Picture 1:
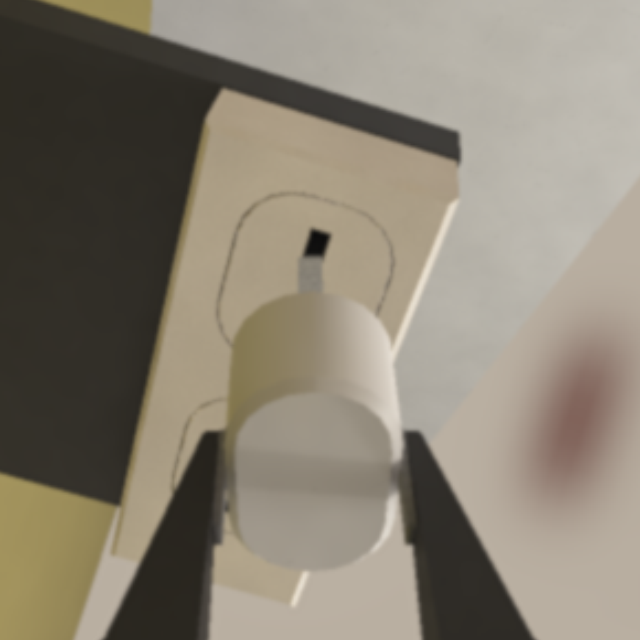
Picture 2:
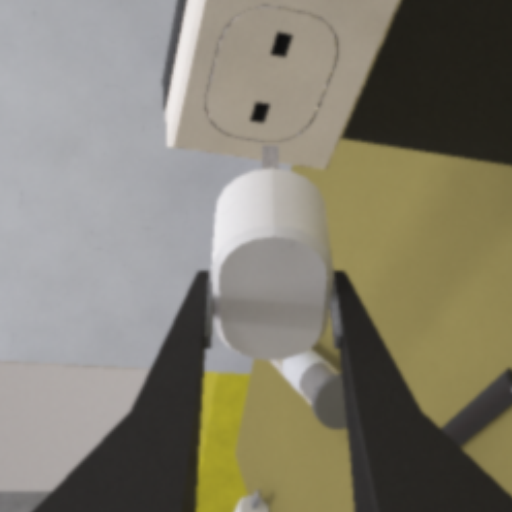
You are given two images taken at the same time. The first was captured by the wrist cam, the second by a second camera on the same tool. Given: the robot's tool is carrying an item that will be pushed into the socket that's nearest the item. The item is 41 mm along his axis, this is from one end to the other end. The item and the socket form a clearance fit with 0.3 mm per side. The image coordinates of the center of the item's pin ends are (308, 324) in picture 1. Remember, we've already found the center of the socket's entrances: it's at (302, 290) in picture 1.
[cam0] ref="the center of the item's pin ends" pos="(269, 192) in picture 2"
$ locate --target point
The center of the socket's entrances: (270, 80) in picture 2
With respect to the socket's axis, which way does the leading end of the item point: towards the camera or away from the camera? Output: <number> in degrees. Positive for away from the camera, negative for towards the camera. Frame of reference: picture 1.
-5
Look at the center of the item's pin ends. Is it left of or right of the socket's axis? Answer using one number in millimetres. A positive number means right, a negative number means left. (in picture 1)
2.5
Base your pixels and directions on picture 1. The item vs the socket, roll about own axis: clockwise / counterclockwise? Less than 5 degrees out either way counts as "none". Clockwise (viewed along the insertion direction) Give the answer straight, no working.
Counterclockwise
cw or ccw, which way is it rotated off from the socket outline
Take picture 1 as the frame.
ccw
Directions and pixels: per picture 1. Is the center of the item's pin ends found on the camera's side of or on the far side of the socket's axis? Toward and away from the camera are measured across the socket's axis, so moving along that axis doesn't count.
Camera's side
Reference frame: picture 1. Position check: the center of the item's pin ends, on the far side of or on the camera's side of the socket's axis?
Camera's side
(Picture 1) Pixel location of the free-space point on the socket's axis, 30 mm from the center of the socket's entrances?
(286, 364)
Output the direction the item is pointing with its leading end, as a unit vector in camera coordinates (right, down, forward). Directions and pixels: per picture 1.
[0.00, -0.68, 0.74]
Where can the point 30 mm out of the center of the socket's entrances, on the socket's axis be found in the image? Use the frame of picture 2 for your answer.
(285, 145)
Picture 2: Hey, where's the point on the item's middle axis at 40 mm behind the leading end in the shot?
(272, 299)
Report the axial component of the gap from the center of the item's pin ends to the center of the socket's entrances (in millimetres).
34.2 mm
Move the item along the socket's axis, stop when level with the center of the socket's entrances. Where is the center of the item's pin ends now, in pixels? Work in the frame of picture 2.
(254, 115)
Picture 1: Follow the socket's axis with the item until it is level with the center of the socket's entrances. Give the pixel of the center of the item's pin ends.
(324, 242)
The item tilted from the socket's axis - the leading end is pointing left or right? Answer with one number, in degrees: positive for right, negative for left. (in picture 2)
5
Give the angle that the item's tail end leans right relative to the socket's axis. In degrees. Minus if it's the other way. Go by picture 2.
-5
